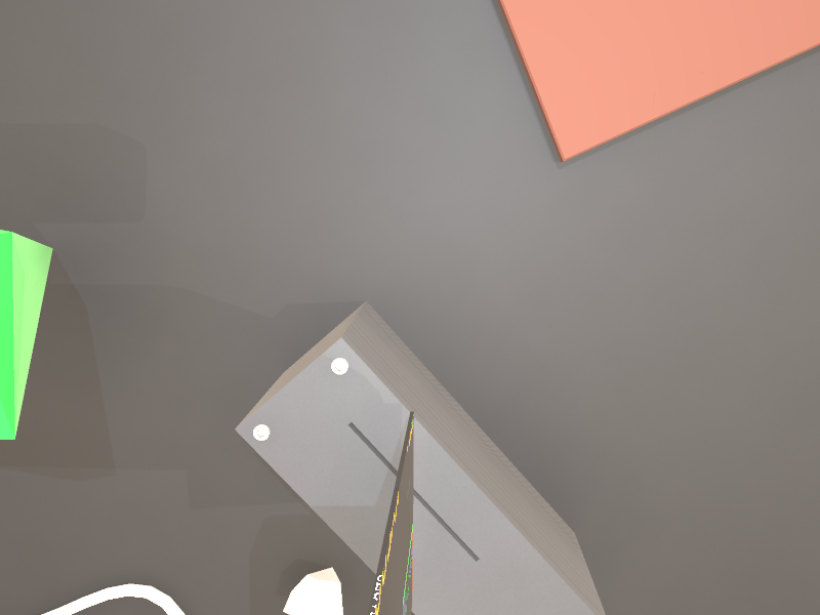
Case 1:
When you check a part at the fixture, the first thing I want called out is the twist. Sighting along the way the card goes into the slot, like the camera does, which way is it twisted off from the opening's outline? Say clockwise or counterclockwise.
clockwise
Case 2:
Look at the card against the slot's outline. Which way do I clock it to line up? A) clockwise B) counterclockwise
B
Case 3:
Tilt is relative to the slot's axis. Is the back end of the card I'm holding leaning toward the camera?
Yes.
